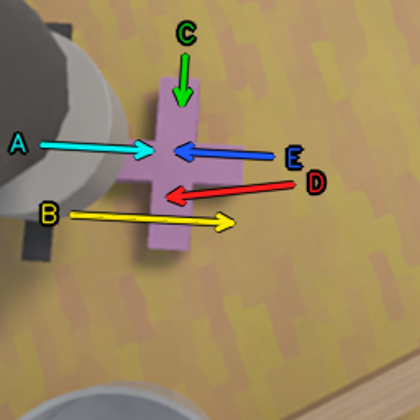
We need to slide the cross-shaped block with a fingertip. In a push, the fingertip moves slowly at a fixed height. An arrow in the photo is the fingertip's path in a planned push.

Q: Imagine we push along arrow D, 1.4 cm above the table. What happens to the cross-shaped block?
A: It slides, and turns clockwise by about 25° (seen from above).
